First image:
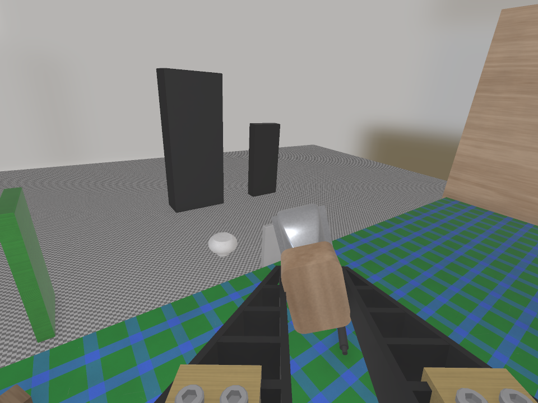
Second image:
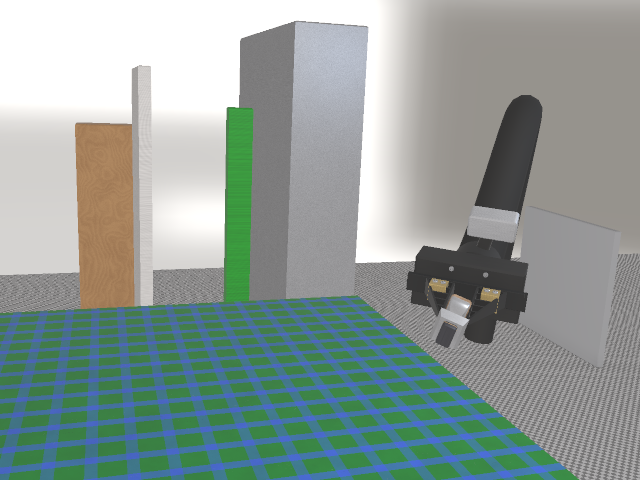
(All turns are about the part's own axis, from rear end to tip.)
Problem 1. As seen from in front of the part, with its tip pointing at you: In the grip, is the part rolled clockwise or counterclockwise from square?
Clockwise
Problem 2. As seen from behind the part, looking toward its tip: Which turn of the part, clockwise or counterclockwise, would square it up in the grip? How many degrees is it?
14° clockwise
